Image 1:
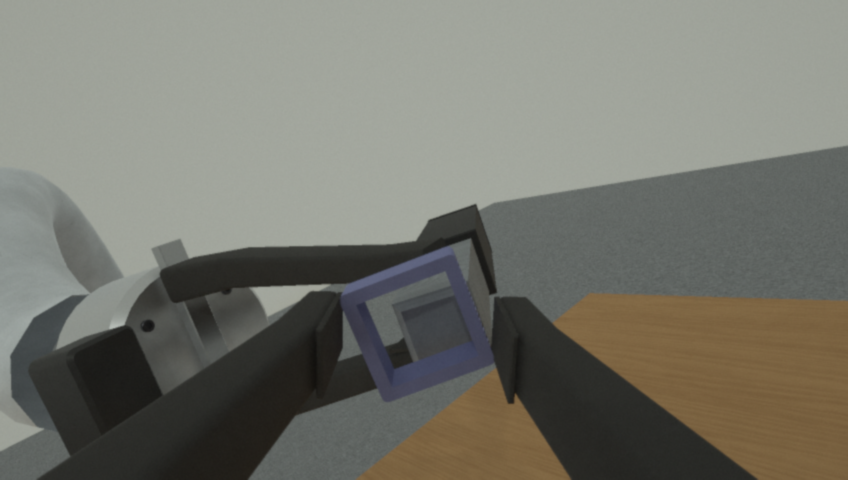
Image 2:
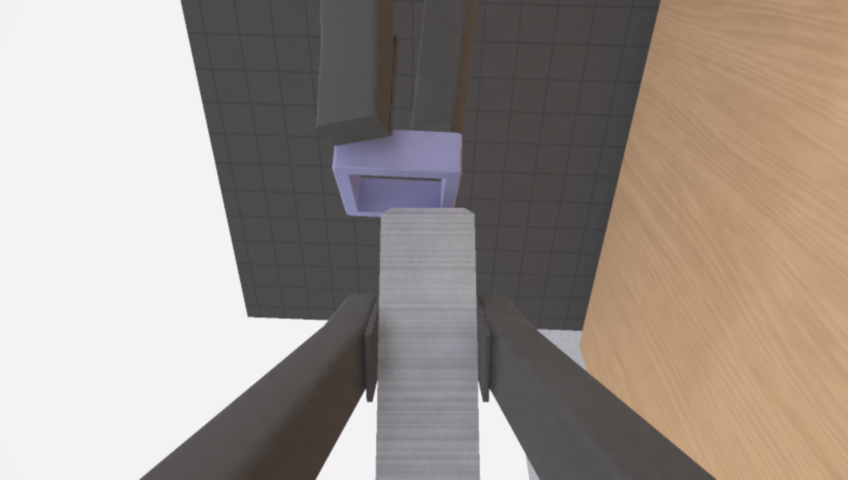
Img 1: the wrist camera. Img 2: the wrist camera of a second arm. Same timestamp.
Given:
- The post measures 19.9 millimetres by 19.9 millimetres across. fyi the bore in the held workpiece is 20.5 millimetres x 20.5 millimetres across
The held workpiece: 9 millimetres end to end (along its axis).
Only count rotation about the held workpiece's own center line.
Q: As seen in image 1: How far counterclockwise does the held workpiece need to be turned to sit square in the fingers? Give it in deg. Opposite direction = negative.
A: -23
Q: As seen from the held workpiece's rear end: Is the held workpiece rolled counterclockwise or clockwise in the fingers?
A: counterclockwise
